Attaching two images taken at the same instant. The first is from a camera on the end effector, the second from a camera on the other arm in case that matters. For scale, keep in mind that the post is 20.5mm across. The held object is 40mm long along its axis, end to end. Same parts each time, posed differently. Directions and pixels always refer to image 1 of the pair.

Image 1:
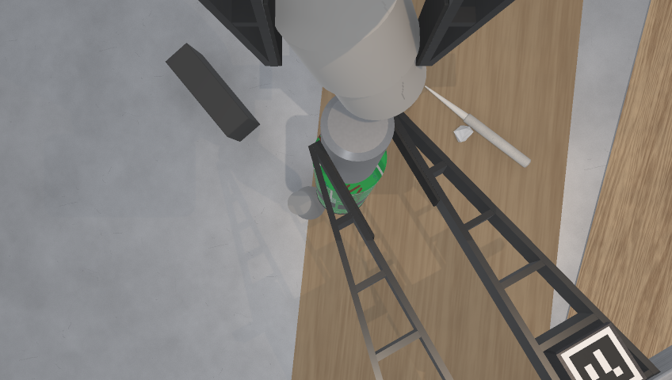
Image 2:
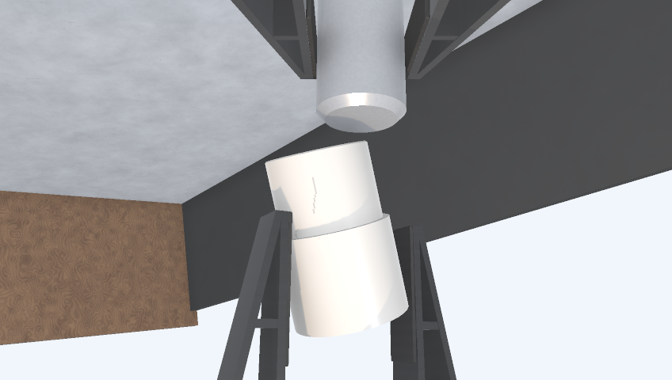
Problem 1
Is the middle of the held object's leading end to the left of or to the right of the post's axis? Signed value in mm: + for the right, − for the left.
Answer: 2

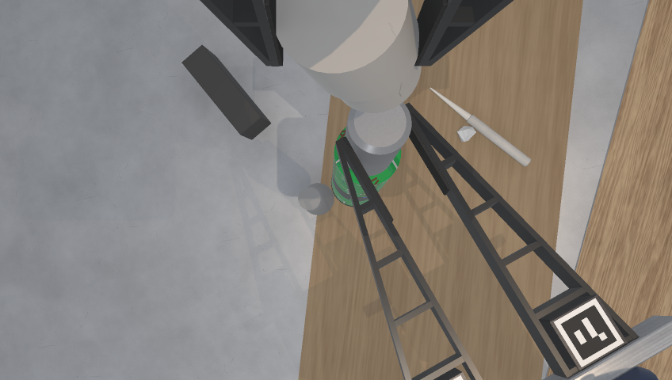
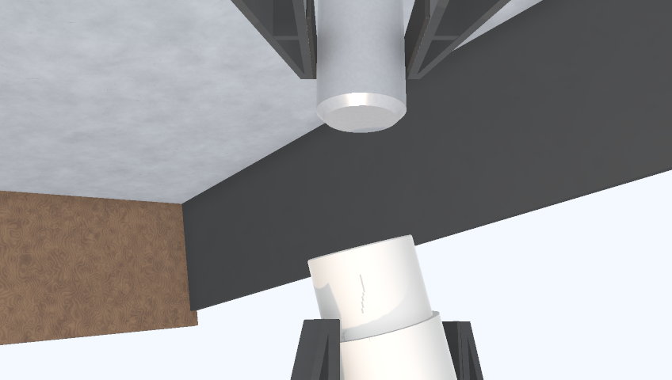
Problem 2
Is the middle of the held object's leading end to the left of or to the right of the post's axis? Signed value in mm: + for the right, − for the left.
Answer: -6

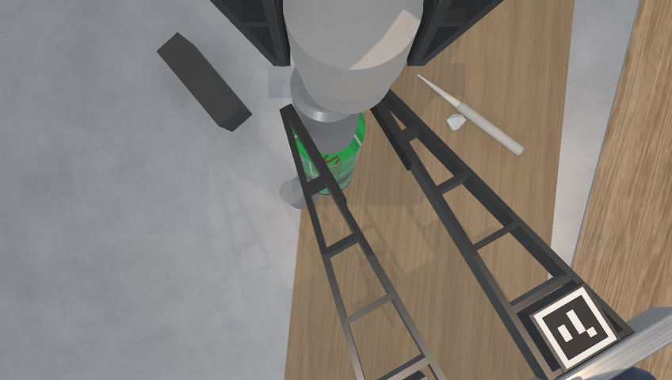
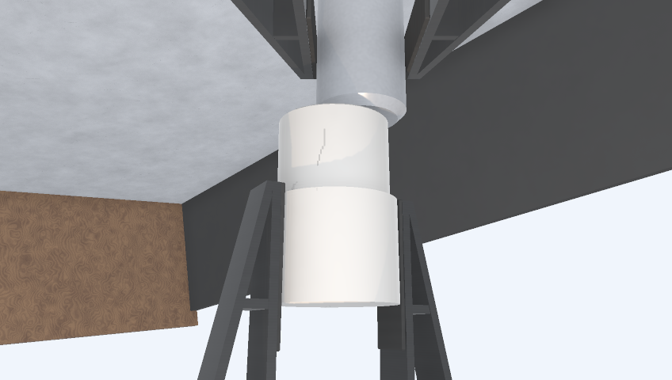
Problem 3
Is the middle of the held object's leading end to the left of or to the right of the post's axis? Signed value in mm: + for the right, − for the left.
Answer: 5
